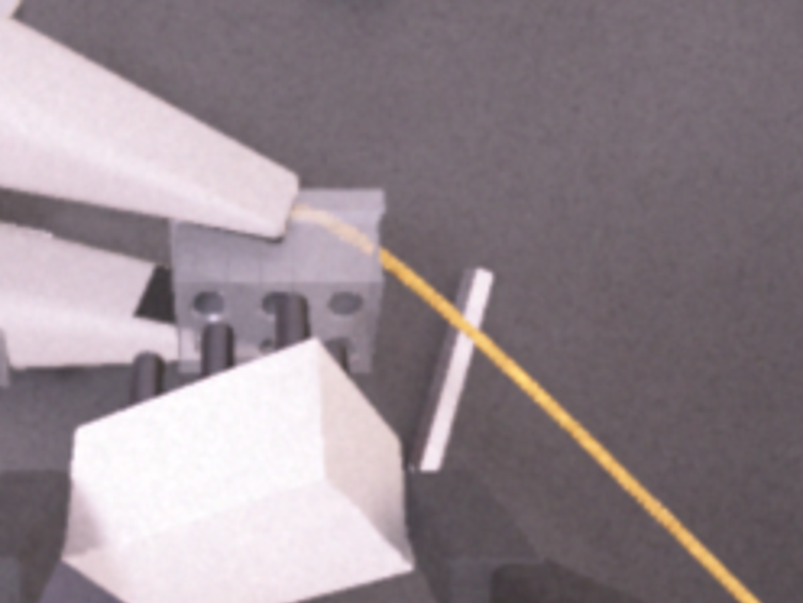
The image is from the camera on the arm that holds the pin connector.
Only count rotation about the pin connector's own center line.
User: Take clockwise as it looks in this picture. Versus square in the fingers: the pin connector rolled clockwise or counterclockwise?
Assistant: counterclockwise
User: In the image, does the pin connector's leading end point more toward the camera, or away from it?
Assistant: away
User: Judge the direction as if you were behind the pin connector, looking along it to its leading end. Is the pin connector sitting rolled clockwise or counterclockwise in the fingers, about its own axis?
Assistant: counterclockwise
